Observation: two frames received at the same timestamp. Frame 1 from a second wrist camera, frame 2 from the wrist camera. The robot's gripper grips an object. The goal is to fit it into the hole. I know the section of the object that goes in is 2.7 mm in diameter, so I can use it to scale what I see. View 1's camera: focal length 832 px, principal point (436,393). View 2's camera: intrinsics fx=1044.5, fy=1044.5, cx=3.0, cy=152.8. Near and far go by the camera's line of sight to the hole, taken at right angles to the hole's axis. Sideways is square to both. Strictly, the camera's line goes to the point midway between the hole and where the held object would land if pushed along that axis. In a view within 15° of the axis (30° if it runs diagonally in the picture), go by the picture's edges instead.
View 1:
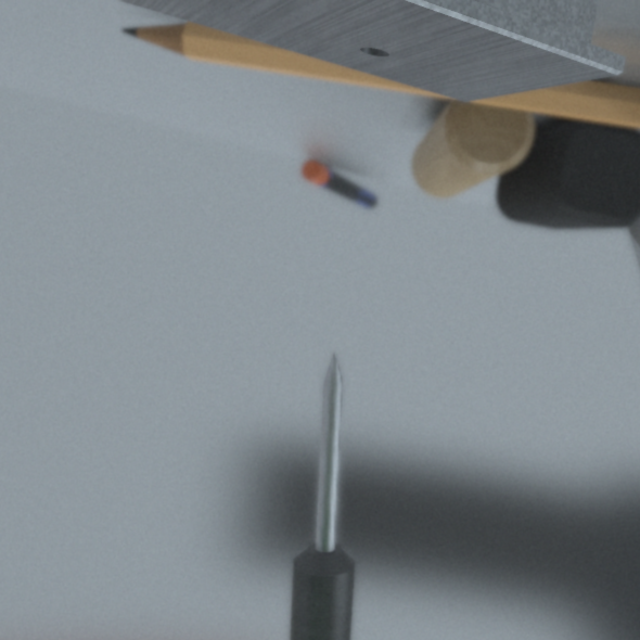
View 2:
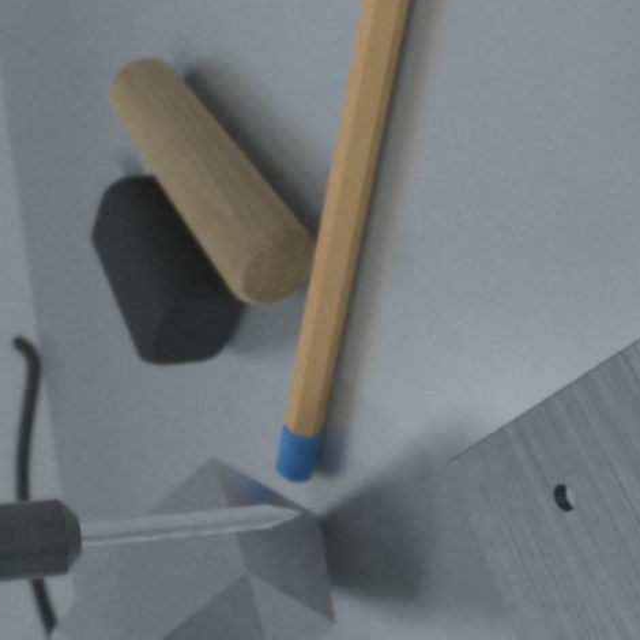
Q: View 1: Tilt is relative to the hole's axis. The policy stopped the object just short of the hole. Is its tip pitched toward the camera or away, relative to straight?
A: Its tip is pitched toward the camera.
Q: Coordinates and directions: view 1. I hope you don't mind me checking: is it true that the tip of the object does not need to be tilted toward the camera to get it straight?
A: Yes
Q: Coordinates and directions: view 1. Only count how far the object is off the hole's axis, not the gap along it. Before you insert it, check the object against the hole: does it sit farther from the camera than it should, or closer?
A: Farther
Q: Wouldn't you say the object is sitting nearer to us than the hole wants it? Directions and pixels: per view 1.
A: No
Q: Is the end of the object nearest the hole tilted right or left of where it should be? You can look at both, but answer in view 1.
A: left
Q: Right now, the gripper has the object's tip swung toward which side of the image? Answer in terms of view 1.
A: Left
